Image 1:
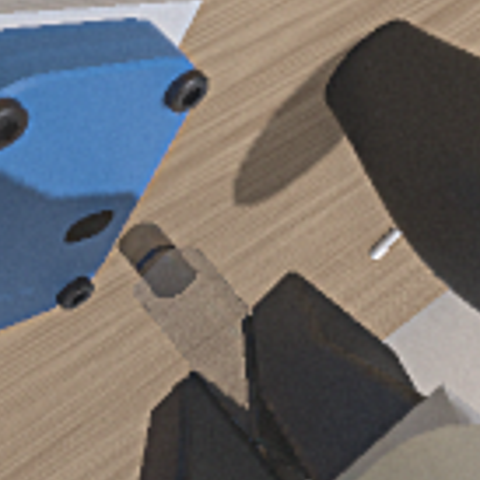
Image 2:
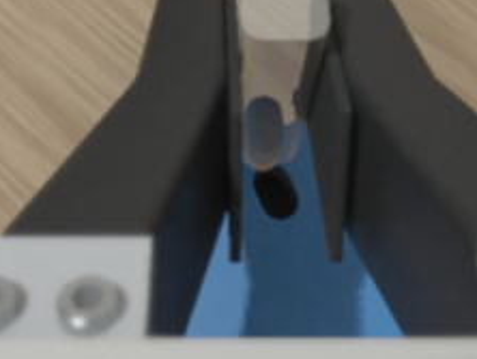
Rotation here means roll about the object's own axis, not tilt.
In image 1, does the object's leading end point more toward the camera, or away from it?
Away
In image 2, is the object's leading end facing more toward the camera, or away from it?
Away
